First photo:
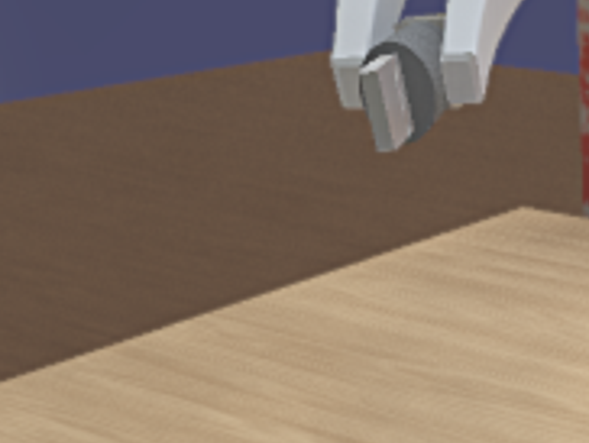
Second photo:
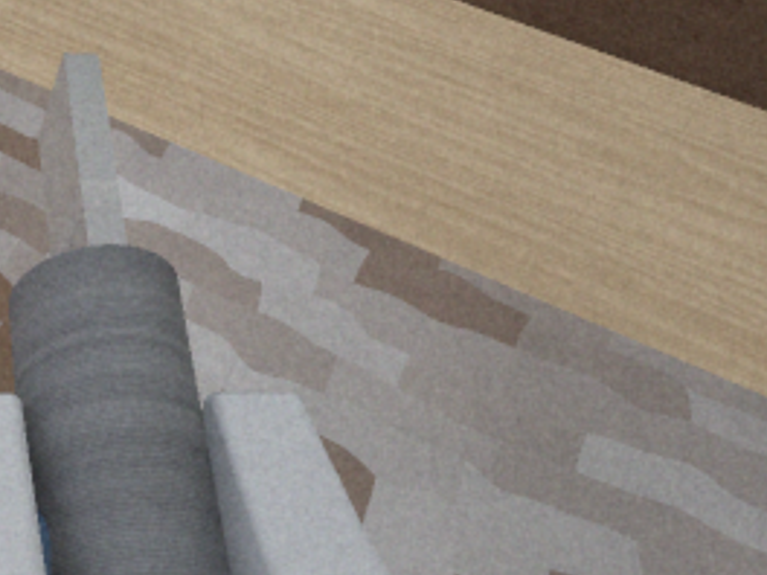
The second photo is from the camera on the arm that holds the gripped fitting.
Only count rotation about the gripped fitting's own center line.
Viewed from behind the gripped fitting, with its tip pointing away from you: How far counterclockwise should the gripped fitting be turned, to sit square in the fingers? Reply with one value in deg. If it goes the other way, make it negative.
5
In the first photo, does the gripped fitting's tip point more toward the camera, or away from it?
toward
